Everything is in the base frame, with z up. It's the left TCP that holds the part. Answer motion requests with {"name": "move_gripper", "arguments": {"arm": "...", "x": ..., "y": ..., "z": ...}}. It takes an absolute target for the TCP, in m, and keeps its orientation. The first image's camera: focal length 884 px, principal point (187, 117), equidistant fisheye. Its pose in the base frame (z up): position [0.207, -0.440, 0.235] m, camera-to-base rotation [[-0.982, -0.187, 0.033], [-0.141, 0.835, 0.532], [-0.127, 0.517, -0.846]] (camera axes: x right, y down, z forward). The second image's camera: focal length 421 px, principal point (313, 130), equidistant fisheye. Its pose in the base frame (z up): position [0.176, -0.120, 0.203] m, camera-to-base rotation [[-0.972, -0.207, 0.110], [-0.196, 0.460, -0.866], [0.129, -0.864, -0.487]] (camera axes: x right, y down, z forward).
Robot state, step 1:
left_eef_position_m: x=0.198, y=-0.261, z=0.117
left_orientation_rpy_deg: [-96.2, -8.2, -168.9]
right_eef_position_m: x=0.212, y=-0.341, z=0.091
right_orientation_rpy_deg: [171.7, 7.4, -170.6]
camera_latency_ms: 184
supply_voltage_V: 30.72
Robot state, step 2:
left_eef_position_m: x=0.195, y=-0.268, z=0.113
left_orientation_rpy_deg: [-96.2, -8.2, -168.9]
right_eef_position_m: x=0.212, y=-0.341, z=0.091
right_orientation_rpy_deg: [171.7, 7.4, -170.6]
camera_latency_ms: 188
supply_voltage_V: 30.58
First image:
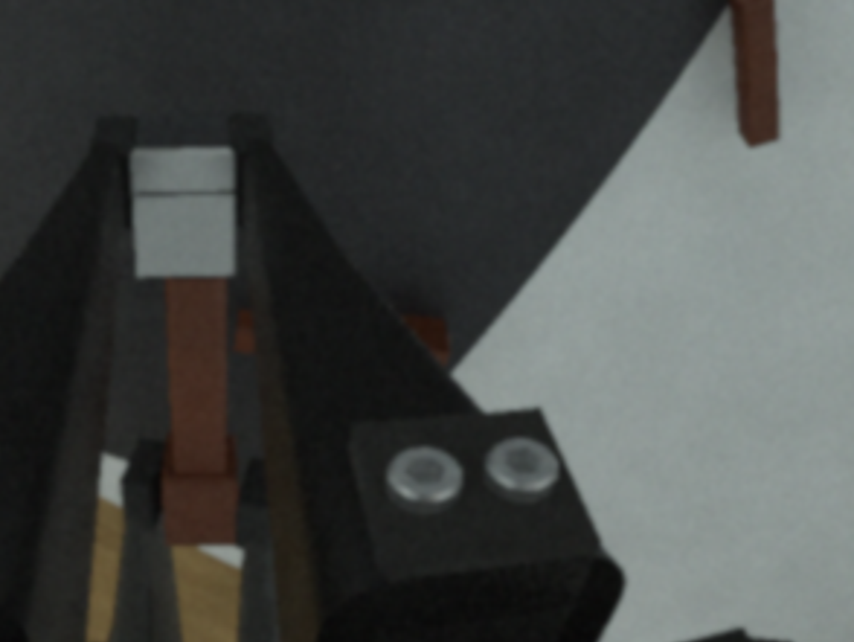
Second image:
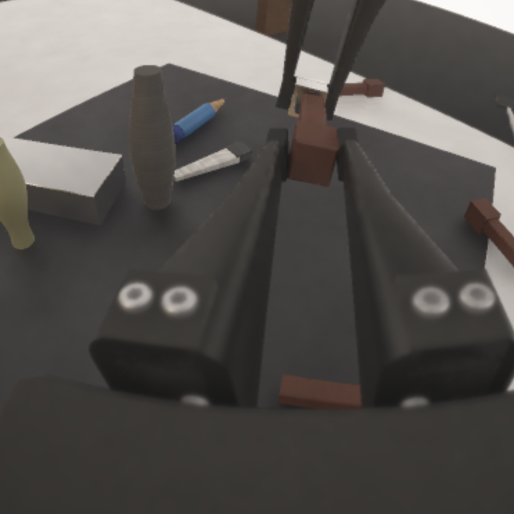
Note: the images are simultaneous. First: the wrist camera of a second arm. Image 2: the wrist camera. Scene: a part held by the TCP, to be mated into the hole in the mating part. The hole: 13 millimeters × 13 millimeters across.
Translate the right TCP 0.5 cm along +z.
{"name": "move_gripper", "arguments": {"arm": "right", "x": 0.212, "y": -0.341, "z": 0.096}}
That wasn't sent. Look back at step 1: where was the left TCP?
x=0.198, y=-0.261, z=0.117
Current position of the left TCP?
x=0.195, y=-0.268, z=0.113
